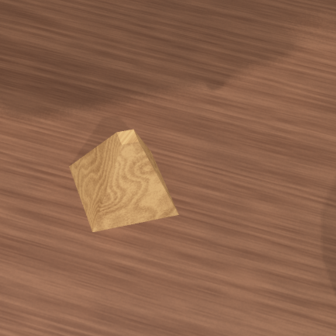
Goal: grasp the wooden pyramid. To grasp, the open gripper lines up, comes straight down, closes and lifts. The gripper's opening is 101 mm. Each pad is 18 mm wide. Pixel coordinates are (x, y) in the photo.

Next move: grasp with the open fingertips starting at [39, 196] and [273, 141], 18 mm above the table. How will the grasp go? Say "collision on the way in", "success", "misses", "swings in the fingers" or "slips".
success
